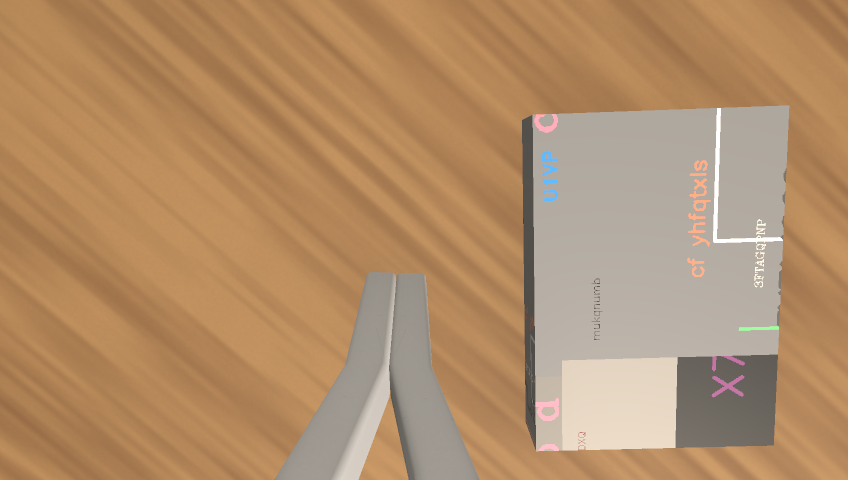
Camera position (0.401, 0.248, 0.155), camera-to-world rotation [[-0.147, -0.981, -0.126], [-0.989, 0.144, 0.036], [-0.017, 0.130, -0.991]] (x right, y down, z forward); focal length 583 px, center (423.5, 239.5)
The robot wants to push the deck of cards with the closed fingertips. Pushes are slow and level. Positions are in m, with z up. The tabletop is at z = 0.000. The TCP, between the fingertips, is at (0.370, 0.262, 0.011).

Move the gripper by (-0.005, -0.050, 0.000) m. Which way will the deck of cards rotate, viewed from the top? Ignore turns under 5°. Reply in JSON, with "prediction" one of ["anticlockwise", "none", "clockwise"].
{"prediction": "none"}

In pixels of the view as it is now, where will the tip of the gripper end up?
(596, 285)

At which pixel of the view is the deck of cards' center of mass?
(644, 278)
